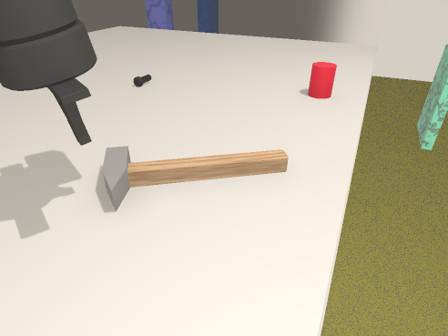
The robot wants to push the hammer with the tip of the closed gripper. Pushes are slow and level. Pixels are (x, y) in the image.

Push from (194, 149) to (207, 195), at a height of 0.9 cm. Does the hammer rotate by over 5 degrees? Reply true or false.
true
